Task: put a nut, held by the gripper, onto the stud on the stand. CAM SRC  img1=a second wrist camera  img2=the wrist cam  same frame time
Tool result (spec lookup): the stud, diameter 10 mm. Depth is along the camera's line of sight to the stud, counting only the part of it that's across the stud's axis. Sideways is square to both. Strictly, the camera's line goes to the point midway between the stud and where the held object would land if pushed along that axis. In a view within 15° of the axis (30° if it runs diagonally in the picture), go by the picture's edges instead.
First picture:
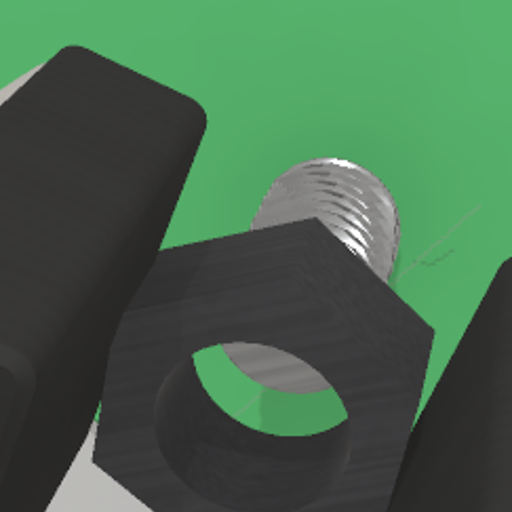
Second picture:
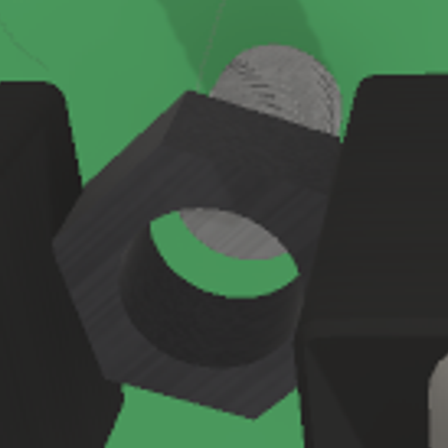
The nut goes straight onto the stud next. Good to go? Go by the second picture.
Yes. It's lined up and straight, so slide it straight on.
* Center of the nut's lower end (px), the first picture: (282, 358)
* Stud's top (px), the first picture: (291, 326)
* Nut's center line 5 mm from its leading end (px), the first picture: (265, 399)
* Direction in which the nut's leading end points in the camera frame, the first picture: [0.06, -0.53, 0.85]
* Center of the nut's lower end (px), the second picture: (233, 225)
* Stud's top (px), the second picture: (245, 197)
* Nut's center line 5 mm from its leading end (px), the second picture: (220, 262)
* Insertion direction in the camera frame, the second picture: [0.03, -0.54, 0.84]
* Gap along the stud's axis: 4.0 mm
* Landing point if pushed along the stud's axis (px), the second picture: (242, 197)
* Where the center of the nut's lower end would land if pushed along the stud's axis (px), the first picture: (294, 327)
